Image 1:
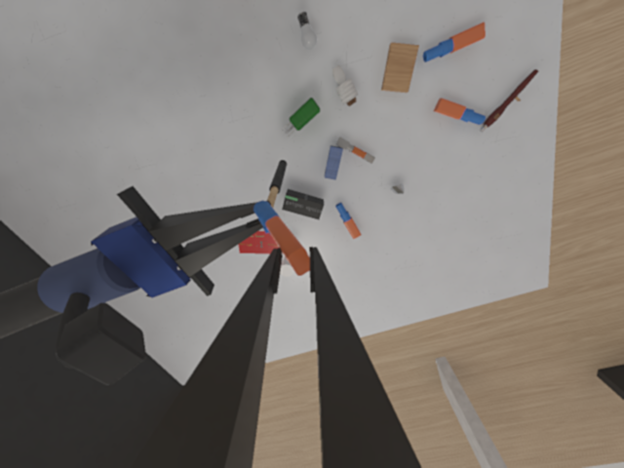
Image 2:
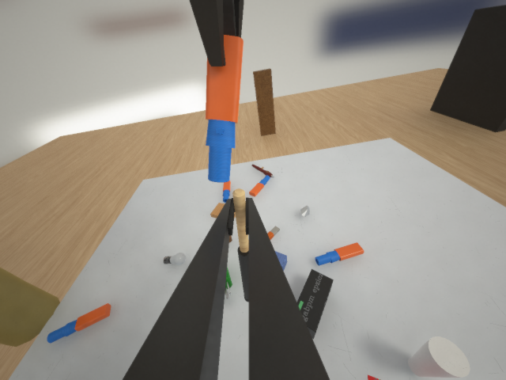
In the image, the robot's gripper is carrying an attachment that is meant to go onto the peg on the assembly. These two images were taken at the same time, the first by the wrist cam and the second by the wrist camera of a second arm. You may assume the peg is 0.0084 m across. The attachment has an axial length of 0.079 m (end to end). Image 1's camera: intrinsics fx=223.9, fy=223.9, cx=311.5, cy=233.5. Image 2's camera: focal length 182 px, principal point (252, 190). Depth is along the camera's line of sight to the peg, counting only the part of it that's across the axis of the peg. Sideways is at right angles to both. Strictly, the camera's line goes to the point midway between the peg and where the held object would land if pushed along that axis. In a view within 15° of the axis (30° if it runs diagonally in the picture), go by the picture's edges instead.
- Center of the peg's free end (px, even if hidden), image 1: (265, 218)
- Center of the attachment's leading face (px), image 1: (262, 208)
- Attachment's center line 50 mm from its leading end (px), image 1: (283, 237)
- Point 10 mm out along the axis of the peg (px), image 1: (263, 224)
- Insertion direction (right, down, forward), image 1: [-0.02, -0.54, 0.84]
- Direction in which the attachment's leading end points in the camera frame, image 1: [-0.45, -0.47, 0.76]
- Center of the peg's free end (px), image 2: (238, 191)
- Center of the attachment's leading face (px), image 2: (218, 180)
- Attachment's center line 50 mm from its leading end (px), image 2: (223, 97)
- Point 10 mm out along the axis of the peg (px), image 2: (237, 178)
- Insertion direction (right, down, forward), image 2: [0.03, 0.77, 0.64]
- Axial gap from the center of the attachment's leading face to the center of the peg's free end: 6 mm
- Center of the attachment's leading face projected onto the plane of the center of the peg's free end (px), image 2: (220, 187)
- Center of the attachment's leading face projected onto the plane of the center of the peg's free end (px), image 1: (263, 205)
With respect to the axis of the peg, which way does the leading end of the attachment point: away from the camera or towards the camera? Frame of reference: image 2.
Towards
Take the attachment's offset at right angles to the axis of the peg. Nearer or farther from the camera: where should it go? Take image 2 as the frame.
nearer
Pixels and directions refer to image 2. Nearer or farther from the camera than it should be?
farther
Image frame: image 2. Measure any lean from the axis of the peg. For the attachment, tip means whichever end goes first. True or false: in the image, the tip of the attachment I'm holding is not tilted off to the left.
False
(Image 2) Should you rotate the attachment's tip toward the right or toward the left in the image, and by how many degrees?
Toward the right, 12°
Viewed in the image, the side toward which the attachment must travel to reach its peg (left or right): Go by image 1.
Right
